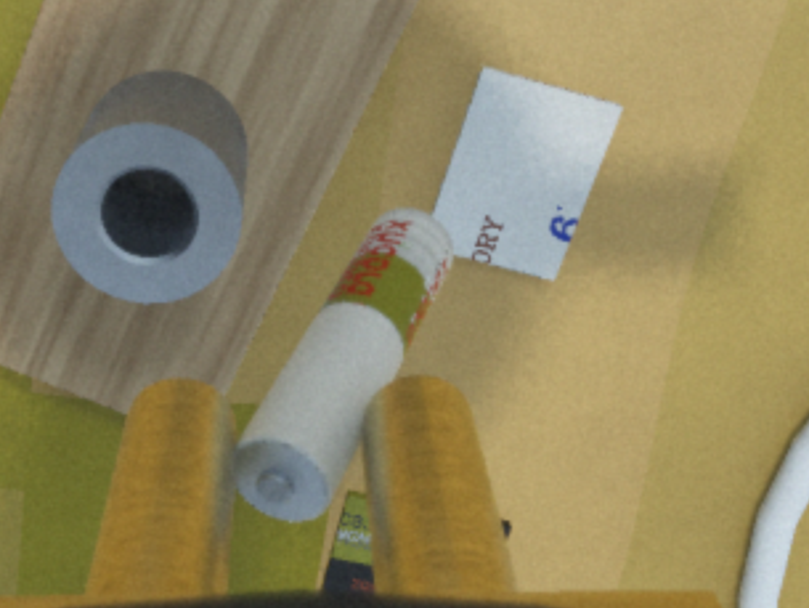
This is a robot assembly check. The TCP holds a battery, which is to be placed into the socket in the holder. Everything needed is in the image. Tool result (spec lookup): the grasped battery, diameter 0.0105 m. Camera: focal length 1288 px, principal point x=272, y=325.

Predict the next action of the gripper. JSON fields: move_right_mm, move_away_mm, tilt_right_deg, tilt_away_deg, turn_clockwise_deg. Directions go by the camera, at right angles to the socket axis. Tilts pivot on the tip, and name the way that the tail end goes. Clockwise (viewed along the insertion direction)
{"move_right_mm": -34.4, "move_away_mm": 7.4, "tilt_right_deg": 20, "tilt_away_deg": -13, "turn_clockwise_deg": 0}
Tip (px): x=412, y=244
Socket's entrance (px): x=146, y=216
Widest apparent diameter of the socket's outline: 94 px
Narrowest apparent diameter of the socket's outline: 87 px
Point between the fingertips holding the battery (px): x=299, y=432
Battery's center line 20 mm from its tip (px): x=359, y=338
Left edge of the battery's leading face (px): x=372, y=235
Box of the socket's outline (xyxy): [99, 171, 193, 259]
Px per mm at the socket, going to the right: 7.1
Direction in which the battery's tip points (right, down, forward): [0.37, -0.55, 0.75]
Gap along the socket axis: 26.1 mm
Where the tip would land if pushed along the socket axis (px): x=396, y=177
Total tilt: 23.9 degrees
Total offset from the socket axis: 35.2 mm
